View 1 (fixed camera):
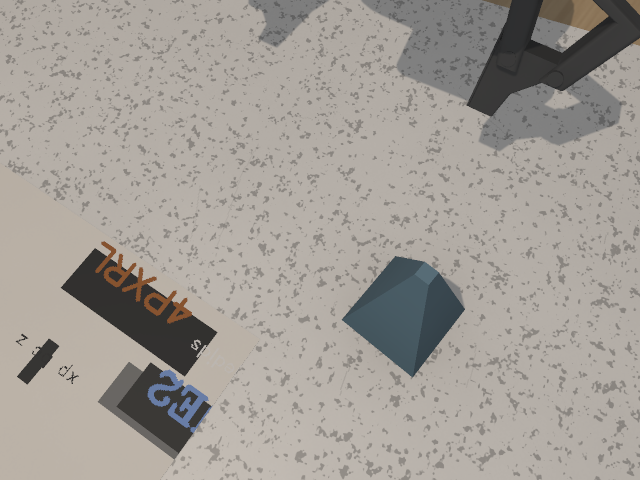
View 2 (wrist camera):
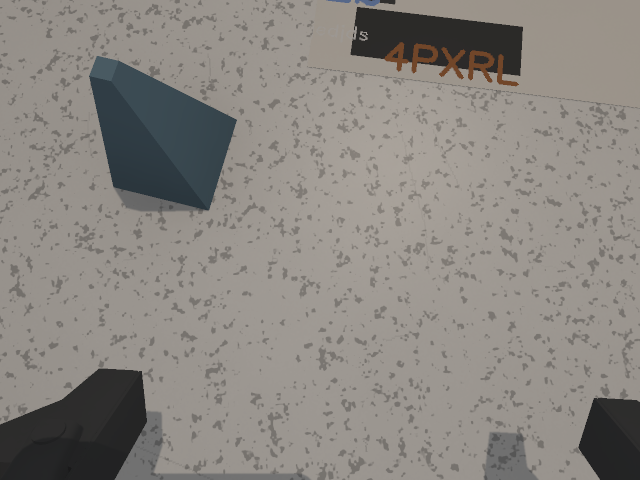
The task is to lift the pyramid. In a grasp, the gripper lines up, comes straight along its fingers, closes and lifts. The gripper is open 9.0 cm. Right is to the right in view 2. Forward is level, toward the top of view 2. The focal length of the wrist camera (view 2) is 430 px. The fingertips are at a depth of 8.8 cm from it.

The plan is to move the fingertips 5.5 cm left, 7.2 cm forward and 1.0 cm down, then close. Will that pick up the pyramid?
Yes.

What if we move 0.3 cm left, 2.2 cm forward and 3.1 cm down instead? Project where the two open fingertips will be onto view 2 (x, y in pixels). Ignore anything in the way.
[182, 297] and [497, 315]
